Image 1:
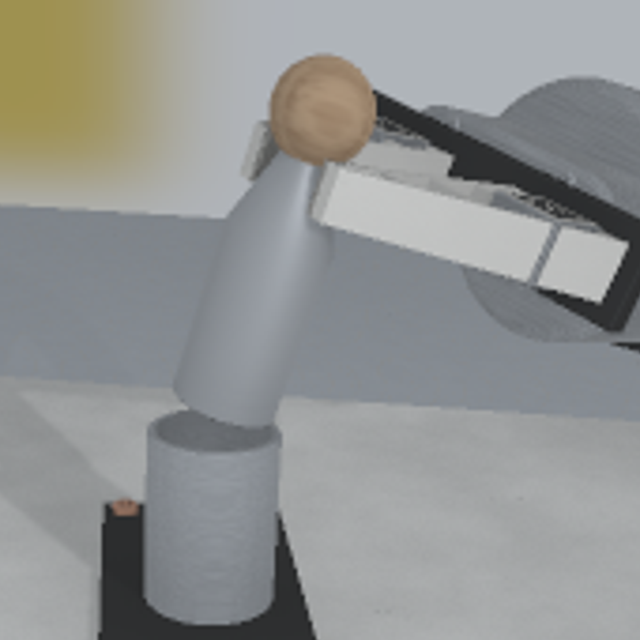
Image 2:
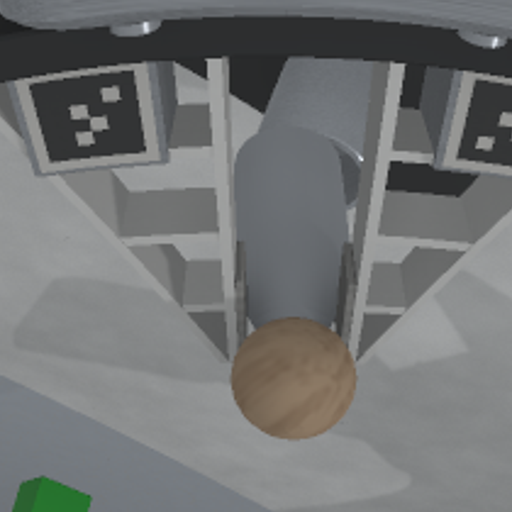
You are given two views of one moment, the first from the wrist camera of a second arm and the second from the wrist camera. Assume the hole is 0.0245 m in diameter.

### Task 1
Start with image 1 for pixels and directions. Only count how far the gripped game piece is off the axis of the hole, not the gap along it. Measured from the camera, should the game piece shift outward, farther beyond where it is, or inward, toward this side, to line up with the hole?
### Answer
Inward

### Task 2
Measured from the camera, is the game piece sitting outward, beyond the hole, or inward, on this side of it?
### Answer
Outward

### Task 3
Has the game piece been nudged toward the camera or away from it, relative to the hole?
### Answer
Away from it

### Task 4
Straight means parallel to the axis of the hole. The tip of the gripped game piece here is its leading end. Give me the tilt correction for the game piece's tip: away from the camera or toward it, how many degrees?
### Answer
Toward the camera, 3°

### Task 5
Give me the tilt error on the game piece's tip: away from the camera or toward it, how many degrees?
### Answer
Away from the camera, 3°

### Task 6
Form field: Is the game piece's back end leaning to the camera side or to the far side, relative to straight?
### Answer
The back end leans 3° to the camera side.

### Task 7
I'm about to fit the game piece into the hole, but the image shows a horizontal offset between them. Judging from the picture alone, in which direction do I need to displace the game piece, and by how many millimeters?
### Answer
Left, 1.6 mm.

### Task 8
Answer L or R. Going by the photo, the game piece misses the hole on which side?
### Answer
R

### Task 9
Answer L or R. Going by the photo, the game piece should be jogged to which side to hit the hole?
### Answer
L

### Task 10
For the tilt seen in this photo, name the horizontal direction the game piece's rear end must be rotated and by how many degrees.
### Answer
Left, 16°

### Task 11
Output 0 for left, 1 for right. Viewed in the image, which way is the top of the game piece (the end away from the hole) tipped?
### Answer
1

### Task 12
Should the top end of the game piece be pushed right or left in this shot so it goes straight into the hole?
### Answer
Left.
